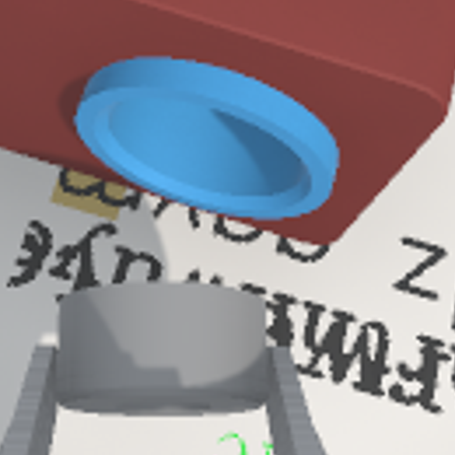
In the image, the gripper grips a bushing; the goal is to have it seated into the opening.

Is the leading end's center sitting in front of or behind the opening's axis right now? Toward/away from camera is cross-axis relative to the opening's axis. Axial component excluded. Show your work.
Leading end at (162, 306), opening at (200, 160)
Gap along the axis ≈ 26.2 mm
Pushed straight in, it lands at (205, 168)
Its miss has a component of 6.4 px away from the viewer
Scale that way ≈ 2.31 px/mm
Offset = 6.4 / 2.31 = 2.8 mm
Answer: Behind
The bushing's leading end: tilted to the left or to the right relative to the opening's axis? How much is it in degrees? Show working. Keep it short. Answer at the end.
Leading end at (162, 306)
10 mm back along its center line: (162, 366)
If it were straight, that would be at (144, 363)
The difference has a component of 17.8 px to the right
At about 6.14 px/mm, that's 17.8 / 6.14 = 2.9 mm
Its rear end leans asin(2.9 / 10) = 17° that way, so its leading end points to the left
Answer: 17 degrees left
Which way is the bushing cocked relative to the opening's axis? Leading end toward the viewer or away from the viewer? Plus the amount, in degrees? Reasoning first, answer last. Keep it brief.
If it were straight, the bushing would be seen about 76° from end-on
It's seen about 77° from end-on
Its rear end leans 77 - 76 = 1° away from the viewer, so its leading end points toward the viewer
Answer: 1 degree toward
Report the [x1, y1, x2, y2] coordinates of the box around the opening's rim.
[105, 105, 299, 205]
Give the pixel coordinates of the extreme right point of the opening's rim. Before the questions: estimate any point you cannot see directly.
(297, 190)
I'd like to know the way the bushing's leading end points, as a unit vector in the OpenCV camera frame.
[0.00, -0.95, 0.30]
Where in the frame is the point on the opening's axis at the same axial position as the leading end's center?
(156, 300)
